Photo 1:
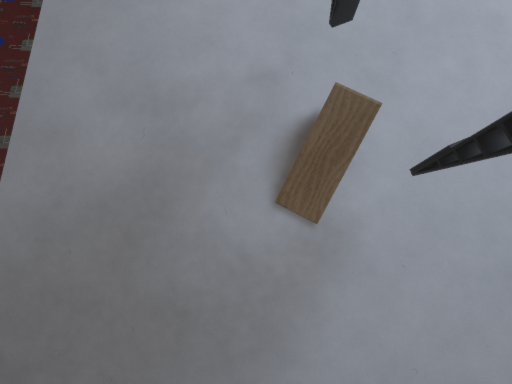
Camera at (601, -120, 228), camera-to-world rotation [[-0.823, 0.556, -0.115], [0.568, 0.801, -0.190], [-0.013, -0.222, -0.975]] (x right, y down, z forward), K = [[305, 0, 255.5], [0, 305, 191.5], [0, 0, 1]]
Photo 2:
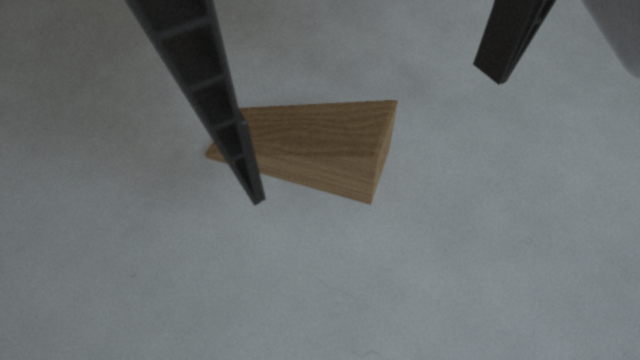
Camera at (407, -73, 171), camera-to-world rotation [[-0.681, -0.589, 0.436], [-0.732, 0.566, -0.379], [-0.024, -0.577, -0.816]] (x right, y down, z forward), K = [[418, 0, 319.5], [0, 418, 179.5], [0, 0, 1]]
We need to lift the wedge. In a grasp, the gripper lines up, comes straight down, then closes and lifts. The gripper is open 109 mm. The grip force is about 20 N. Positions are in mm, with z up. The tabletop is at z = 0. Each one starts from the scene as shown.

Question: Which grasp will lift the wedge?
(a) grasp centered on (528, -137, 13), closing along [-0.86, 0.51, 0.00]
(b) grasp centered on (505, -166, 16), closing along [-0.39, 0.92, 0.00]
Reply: (b)

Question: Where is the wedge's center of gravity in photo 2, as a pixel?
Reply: (319, 145)

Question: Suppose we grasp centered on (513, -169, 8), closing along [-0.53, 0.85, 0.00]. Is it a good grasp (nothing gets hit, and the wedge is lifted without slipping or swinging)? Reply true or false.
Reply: true

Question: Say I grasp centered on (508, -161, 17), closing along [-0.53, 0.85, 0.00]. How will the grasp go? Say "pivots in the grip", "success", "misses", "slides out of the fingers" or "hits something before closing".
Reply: success

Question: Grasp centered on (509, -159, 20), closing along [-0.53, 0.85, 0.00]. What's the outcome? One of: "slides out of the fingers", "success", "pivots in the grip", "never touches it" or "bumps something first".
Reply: success

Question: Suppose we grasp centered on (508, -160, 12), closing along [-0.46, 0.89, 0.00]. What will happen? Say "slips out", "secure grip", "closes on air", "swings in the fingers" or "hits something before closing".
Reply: secure grip

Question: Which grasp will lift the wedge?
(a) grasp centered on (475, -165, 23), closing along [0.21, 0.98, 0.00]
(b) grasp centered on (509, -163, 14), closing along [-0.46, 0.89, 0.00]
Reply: (b)
